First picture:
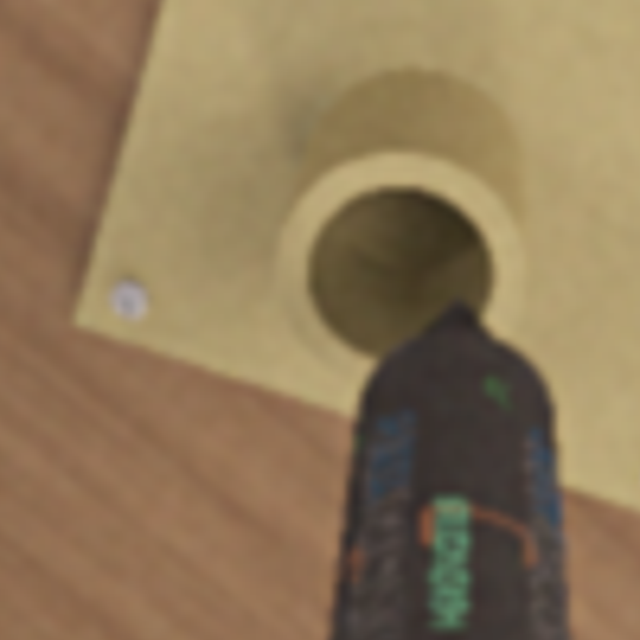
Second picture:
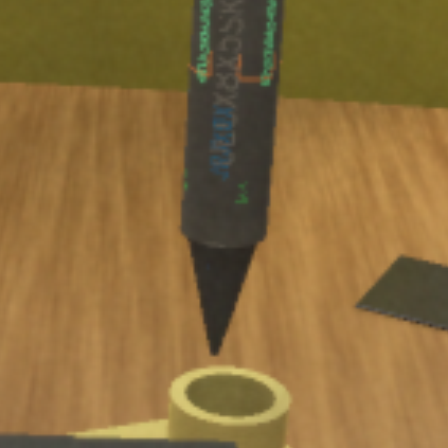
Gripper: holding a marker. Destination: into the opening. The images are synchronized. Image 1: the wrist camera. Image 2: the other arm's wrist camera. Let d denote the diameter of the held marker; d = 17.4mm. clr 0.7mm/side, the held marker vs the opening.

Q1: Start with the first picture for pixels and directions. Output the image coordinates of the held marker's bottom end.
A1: (458, 306)

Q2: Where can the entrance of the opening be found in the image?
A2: (400, 276)

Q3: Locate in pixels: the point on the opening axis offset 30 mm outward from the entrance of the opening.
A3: (382, 396)

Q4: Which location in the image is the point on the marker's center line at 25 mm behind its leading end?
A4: (455, 412)

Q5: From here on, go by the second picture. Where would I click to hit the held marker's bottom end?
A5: (214, 353)

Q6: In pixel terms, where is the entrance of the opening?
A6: (230, 394)

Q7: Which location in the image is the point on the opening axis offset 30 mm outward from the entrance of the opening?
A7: (242, 261)

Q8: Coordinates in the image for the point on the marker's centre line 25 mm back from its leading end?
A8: (222, 241)

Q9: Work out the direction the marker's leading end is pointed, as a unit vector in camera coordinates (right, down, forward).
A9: [-0.03, 0.90, 0.43]

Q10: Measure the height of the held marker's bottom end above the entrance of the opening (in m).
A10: 0.0069

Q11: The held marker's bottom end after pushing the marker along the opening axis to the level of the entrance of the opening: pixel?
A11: (211, 383)

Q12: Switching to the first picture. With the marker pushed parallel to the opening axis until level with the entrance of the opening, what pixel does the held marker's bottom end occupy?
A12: (460, 280)

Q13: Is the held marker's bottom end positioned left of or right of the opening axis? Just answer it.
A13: right

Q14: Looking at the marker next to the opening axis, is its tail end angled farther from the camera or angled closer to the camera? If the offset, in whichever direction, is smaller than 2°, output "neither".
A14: neither

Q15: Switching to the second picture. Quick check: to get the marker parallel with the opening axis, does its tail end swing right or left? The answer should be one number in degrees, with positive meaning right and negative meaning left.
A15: 0

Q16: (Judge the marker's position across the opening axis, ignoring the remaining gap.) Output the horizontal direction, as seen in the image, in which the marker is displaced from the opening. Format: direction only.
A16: left
